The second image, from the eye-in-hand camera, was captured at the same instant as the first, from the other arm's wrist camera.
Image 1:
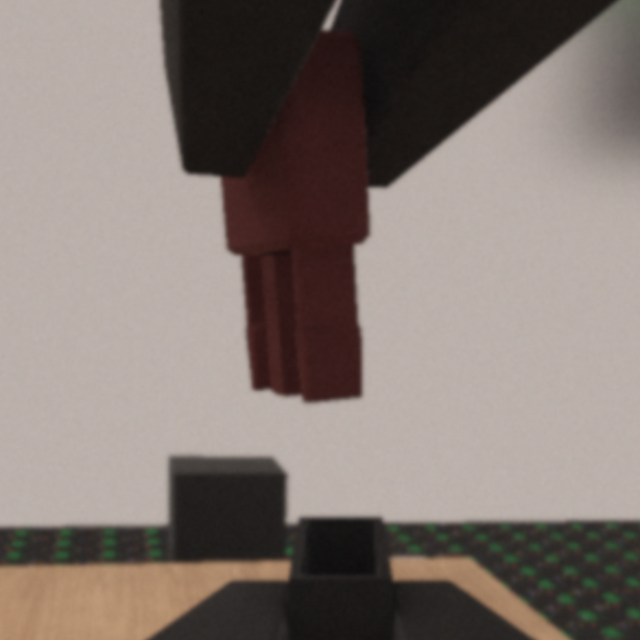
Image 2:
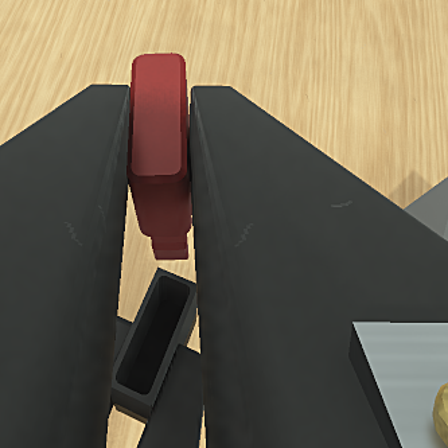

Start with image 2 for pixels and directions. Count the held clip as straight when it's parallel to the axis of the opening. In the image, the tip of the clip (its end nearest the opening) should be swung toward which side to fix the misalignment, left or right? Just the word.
left
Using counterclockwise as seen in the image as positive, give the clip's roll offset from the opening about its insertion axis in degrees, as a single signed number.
23
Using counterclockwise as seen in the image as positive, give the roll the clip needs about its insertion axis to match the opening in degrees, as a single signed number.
-23
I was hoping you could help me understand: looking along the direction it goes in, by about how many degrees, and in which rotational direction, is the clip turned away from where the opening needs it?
23° counterclockwise
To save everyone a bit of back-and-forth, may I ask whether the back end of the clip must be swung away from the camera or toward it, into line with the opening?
Toward
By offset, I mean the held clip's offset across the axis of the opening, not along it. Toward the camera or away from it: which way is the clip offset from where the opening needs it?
Away
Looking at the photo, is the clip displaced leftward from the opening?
No
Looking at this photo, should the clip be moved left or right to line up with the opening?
It should be moved left.
